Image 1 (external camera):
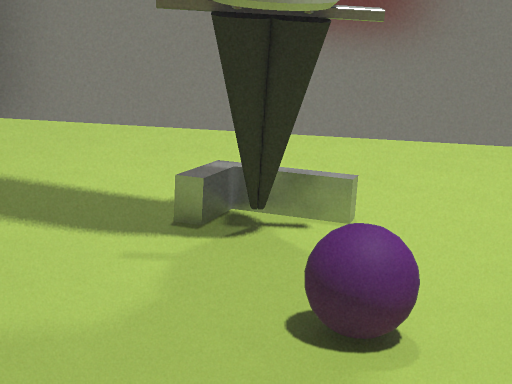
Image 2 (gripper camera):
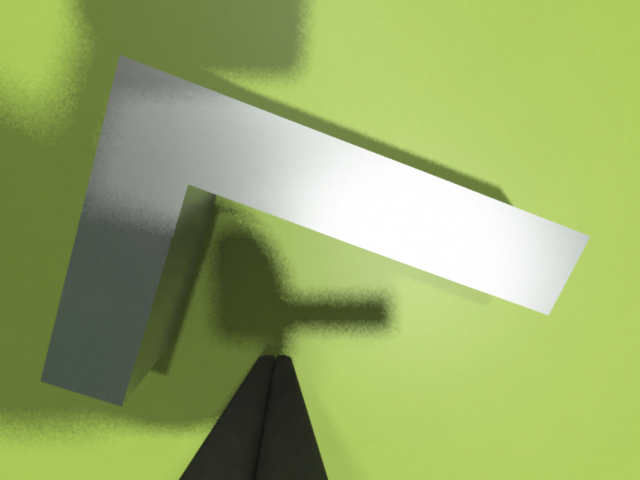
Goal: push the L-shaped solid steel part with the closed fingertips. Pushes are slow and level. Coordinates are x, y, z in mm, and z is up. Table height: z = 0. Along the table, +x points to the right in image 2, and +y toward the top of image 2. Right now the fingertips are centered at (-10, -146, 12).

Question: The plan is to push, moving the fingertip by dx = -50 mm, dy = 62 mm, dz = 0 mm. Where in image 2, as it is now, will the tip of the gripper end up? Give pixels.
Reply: (30, 103)

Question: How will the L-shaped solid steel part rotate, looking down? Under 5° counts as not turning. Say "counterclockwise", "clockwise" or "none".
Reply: clockwise
